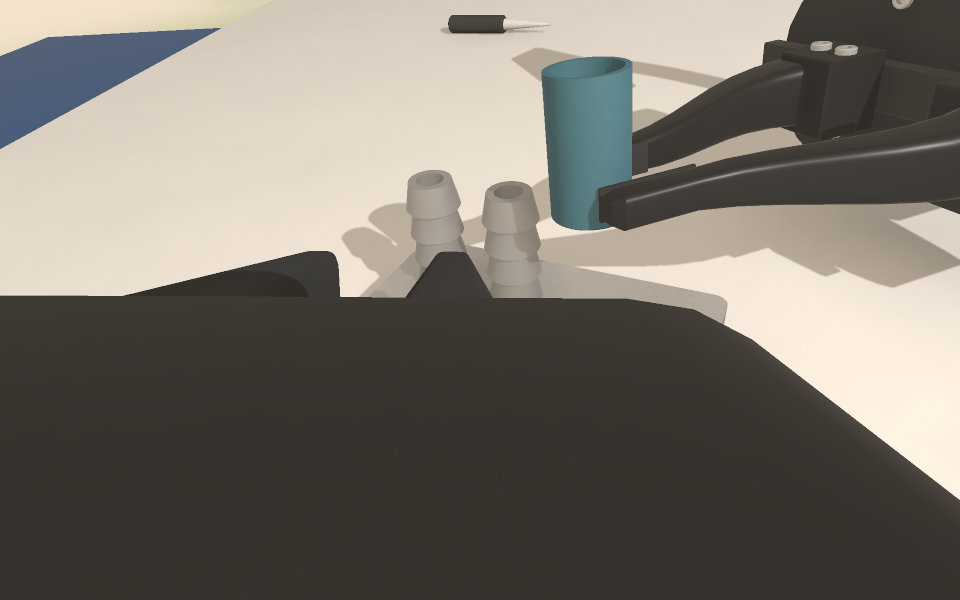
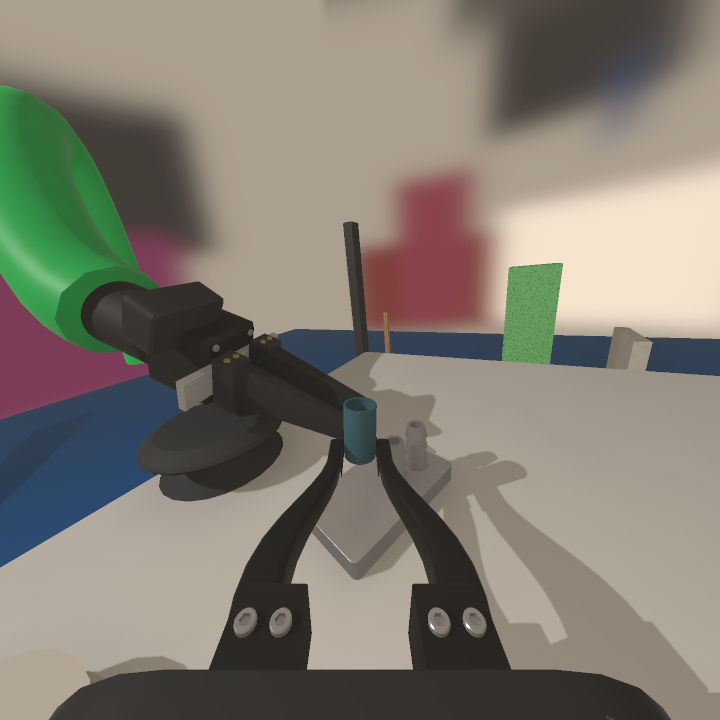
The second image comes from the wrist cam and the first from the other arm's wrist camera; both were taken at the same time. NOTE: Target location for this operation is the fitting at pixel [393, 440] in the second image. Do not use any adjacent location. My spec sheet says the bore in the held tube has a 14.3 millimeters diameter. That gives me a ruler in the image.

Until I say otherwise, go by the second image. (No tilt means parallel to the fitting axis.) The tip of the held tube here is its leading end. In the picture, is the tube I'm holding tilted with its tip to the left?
Yes
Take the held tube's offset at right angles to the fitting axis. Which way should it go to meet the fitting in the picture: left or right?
Right
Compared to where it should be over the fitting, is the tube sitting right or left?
left
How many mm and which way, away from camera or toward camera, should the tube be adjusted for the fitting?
11.3 mm away from the camera.
